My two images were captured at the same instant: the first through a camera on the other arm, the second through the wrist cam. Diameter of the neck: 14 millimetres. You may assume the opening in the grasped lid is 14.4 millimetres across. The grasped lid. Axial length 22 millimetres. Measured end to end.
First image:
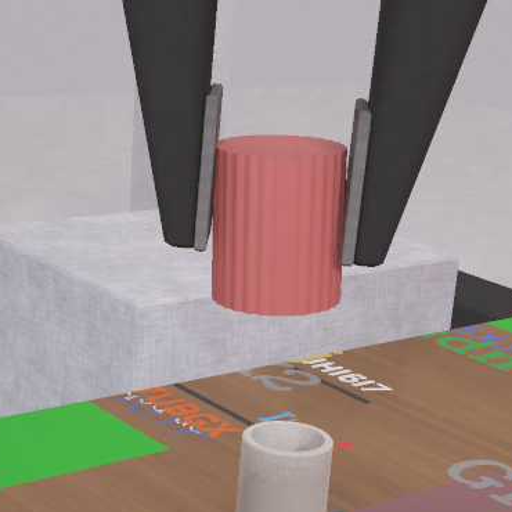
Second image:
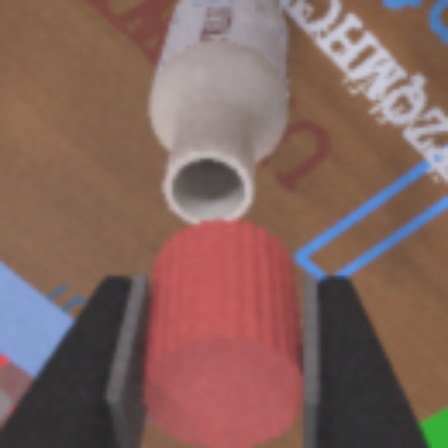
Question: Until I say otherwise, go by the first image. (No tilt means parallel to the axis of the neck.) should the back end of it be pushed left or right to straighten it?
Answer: right

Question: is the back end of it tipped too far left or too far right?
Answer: left
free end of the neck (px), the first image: (287, 437)
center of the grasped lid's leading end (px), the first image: (276, 297)
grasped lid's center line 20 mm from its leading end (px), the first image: (279, 162)
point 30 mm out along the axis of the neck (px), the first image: (305, 246)
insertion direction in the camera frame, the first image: [-0.08, 0.93, 0.35]
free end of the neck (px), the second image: (208, 190)
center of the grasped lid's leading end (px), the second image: (223, 276)
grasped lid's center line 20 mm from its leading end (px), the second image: (224, 382)
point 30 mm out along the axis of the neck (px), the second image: (192, 317)
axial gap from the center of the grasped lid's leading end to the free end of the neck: 22.1 mm
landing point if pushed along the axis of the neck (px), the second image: (231, 187)
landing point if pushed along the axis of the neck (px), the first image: (264, 436)
